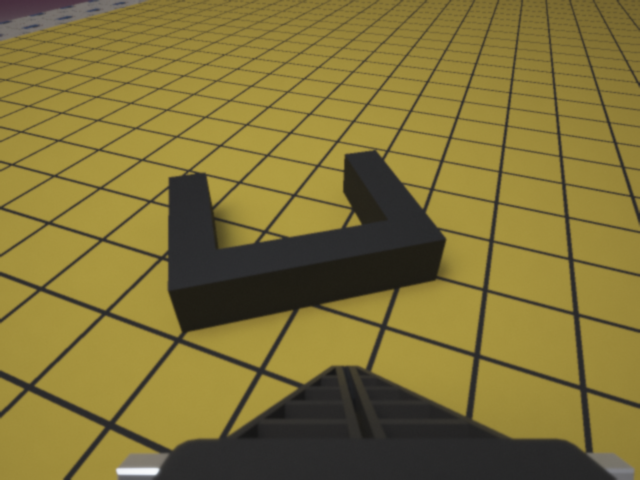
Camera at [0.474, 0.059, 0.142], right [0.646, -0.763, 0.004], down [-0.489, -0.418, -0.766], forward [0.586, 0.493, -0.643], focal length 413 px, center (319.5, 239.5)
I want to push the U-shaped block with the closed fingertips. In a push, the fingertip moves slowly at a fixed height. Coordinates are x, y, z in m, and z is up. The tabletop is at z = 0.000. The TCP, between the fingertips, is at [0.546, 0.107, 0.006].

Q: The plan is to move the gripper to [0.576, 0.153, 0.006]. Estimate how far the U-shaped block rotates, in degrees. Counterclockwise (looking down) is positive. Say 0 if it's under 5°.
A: 0

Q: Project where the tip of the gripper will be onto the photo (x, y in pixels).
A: [306, 272]

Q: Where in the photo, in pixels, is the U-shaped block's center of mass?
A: [300, 238]
